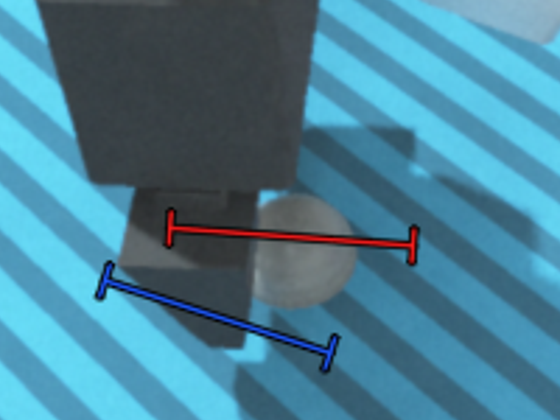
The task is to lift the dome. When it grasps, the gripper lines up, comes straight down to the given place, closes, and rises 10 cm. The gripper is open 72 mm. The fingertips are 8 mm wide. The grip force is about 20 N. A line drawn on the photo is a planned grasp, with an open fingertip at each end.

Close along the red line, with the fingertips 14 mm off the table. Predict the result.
It slips out of the fingers as they lift.
